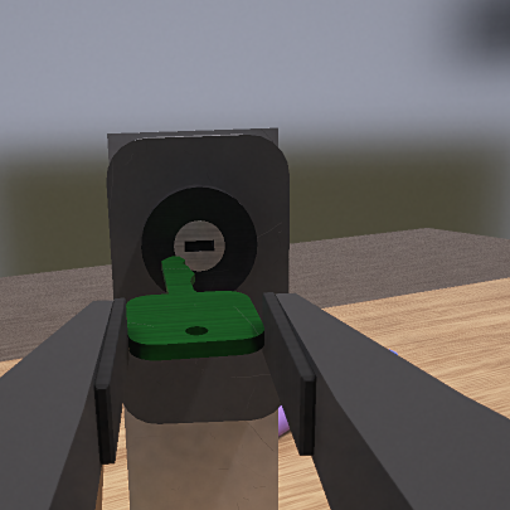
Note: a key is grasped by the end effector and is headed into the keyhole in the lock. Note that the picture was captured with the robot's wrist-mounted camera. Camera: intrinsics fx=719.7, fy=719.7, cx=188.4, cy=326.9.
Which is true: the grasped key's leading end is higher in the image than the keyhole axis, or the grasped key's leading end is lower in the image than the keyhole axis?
Lower
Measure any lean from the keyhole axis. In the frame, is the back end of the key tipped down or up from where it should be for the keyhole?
down
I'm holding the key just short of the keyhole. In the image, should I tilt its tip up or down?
Down
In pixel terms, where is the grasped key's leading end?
[175, 260]
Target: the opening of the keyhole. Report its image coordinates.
[199, 246]
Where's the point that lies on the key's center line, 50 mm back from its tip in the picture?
[200, 349]
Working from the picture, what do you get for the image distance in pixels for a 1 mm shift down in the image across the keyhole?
4.0
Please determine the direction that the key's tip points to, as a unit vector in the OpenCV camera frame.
[-0.10, -0.39, 0.92]
